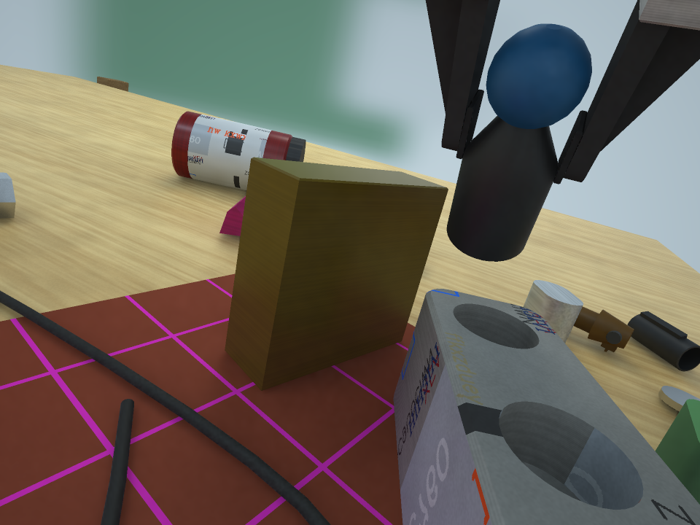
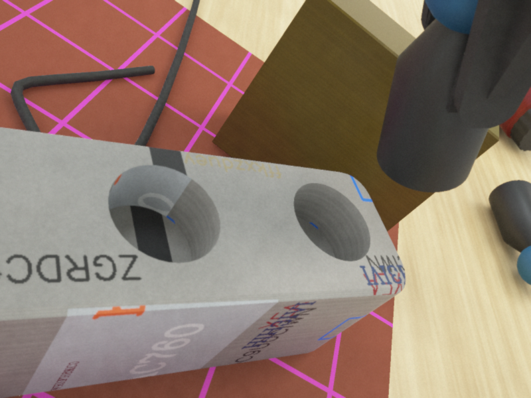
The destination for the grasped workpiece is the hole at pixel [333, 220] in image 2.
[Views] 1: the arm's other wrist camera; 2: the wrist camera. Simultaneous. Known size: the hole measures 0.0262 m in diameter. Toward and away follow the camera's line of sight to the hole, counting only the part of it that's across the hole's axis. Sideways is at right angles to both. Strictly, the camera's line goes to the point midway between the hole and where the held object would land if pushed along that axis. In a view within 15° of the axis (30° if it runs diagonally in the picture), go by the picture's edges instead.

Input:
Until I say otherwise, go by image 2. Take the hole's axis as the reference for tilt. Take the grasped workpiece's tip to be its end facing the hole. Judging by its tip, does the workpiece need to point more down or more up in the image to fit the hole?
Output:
up
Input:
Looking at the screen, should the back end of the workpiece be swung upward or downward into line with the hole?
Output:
downward
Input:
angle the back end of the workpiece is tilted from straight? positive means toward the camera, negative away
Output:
+20.1°
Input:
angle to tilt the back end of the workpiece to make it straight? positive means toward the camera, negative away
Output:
-20.1°
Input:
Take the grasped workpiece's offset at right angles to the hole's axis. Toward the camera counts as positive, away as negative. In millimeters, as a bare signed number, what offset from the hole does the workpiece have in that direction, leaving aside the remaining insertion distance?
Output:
-19
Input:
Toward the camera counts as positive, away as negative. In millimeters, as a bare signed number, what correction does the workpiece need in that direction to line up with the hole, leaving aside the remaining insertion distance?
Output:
19
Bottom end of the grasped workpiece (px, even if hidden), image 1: (485, 234)
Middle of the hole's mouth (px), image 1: (495, 324)
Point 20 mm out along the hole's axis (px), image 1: (518, 264)
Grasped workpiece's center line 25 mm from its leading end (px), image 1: (506, 170)
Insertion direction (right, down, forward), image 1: [-0.22, 0.91, 0.34]
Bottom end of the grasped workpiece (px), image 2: (422, 160)
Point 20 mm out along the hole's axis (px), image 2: (379, 177)
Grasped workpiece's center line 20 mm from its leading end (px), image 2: (441, 101)
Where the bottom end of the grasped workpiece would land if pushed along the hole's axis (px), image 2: (370, 206)
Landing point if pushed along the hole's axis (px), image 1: (463, 295)
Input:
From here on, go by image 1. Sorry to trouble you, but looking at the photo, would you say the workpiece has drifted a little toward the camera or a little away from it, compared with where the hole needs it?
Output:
away
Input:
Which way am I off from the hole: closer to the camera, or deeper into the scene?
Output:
Deeper into the scene.
